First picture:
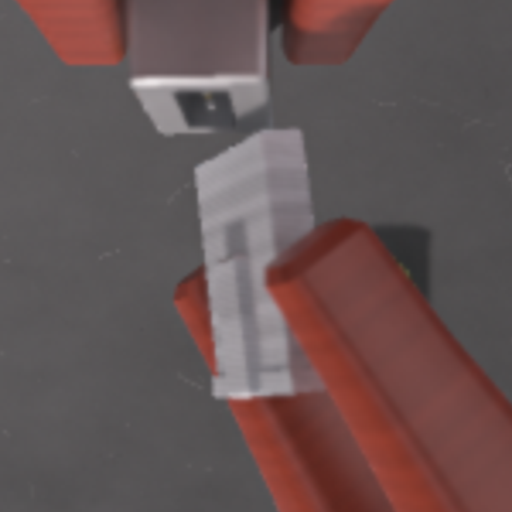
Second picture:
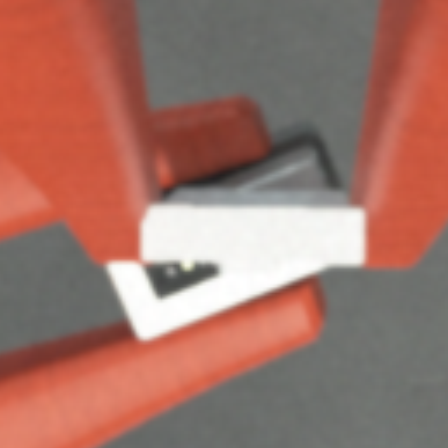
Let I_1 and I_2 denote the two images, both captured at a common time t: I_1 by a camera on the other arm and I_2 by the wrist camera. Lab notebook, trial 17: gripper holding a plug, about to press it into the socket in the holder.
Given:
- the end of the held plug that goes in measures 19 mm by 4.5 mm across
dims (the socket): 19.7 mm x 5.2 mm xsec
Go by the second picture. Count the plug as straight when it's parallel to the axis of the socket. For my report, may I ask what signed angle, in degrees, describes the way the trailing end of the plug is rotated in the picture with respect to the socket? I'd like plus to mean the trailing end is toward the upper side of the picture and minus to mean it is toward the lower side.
+5°
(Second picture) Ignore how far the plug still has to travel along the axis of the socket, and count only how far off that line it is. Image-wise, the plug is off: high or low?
High
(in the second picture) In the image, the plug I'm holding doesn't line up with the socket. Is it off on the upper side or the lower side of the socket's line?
upper
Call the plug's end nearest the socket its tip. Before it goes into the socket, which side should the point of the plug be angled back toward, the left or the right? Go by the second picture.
It should be angled back toward the left.
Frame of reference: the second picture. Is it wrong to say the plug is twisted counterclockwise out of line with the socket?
Yes
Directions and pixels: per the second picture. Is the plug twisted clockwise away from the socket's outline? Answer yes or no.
Yes
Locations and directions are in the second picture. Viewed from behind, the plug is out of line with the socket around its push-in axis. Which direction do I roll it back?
Counterclockwise
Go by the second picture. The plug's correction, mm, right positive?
-3.9 mm
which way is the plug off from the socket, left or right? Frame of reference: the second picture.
right
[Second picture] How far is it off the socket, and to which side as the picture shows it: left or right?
3.9 mm to the right
